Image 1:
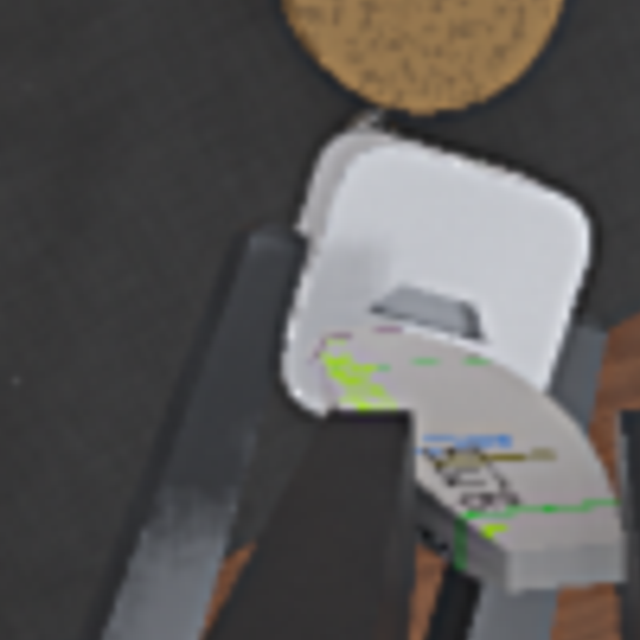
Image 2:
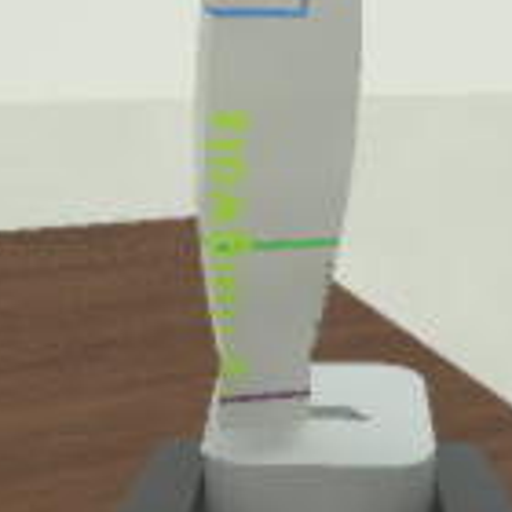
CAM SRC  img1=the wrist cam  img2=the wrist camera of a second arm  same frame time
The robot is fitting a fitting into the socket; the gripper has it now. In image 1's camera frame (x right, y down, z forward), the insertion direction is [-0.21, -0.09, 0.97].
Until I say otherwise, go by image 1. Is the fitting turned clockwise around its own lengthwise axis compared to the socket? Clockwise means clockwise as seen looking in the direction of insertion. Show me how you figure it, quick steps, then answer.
Across its tip, its midline runs from [309, 339] to [408, 333]
Matched to the socket, that would run from [312, 323] to [405, 349]
So it's rolled about 18° anticlockwise
Answer: No
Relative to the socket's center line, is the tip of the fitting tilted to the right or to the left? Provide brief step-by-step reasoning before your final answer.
Tip at [359, 336]
50 mm back along its center line: [471, 461]
If it were straight, that would be at [445, 445]
The difference has a component of 26.2 px to the right
At about 11.35 px/mm, that's 26.2 / 11.35 = 2.3 mm
Its back end leans asin(2.3 / 50) = 3° that way, so its tip points to the left
Answer: Left
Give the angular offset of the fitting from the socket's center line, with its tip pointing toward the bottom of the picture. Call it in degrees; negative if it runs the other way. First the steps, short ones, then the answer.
Tip at [359, 336]
50 mm back along its center line: [471, 461]
If it were straight, that would be at [445, 445]
The difference has a component of 17.0 px toward the bottom of the picture
At about 11.34 px/mm, that's 17.0 / 11.34 = 1.5 mm
Its back end leans asin(1.5 / 50) = 2° that way, so its tip points toward the top of the picture
Answer: -2
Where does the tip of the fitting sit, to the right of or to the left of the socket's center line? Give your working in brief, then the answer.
Tip at [359, 336], socket at [433, 311]
Gap along the axis ≈ 1.0 mm
Pushed straight in, it lands at [357, 334]
Its miss has a component of 75.3 px to the left
Scale that way ≈ 8.97 px/mm
Offset = 75.3 / 8.97 = 8.4 mm
Answer: Left
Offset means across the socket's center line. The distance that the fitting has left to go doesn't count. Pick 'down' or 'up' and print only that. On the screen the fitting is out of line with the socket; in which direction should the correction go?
up
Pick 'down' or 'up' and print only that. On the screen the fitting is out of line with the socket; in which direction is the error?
down
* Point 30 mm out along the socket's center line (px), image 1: [489, 366]
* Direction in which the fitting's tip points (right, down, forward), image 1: [-0.26, -0.12, 0.96]
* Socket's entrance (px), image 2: [316, 412]
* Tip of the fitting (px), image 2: [260, 421]
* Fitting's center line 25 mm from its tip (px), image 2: [269, 239]
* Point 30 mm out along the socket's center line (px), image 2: [318, 196]
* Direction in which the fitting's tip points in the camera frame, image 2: [-0.06, 0.94, 0.33]
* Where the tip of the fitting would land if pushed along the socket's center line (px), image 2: [260, 428]
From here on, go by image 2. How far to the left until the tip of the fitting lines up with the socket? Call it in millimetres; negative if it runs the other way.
-7.4
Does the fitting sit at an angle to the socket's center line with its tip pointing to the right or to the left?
Left
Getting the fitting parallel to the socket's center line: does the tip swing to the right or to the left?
Right
